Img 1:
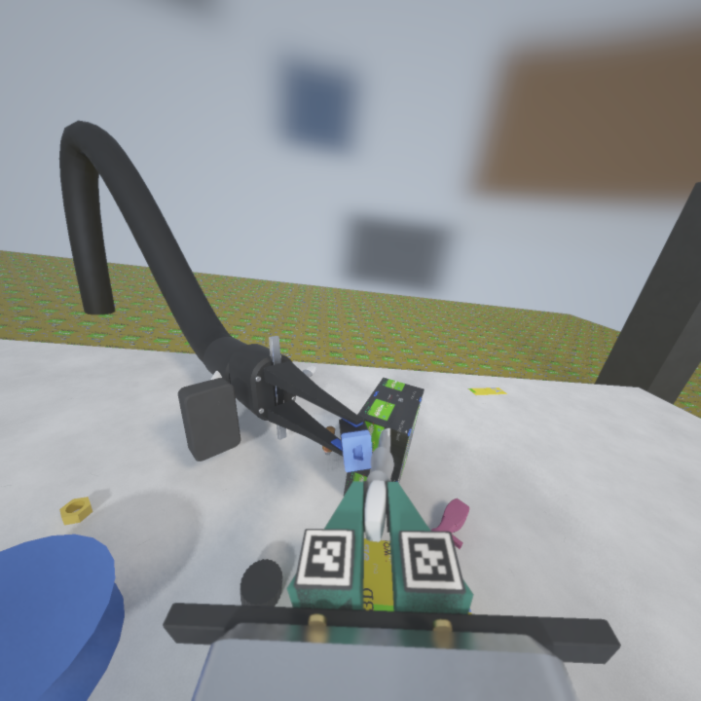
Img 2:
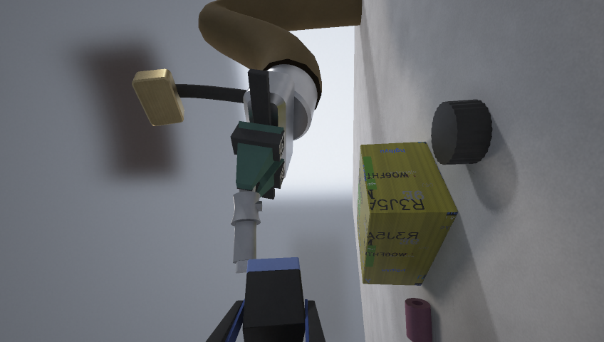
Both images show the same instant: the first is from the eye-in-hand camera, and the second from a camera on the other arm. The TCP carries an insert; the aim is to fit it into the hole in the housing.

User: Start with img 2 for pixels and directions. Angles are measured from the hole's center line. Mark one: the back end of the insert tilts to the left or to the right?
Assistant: left

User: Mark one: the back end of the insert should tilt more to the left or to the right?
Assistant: right

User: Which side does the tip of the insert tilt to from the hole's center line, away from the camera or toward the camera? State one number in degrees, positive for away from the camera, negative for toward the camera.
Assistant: 17

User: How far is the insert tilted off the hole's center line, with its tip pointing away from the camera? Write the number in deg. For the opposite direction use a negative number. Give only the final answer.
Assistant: 17

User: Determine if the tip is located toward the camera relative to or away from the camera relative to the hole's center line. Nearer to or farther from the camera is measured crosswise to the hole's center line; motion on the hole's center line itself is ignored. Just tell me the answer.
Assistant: Away

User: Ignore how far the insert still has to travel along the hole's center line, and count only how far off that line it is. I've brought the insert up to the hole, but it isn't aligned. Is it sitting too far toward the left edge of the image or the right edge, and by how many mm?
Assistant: The left edge, 15.2 mm

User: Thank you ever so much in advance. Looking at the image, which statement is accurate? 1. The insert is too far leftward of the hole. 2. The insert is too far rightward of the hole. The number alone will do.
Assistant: 1
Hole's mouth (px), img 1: x=357, y=453
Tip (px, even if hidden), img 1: x=385, y=435
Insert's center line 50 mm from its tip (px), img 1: x=378, y=489
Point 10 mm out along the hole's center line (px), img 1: x=360, y=462
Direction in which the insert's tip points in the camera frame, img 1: [0.18, -0.19, 0.97]
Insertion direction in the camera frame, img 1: [-0.12, -0.19, 0.97]
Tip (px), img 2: x=244, y=271
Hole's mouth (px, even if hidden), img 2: x=273, y=269
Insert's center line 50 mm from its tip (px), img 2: x=246, y=196
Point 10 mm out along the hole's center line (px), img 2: x=273, y=252
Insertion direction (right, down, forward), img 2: [0.11, 0.59, -0.80]
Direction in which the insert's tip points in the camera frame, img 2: [0.11, 0.80, -0.59]
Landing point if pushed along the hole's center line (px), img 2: x=242, y=290
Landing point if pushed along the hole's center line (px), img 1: x=381, y=427
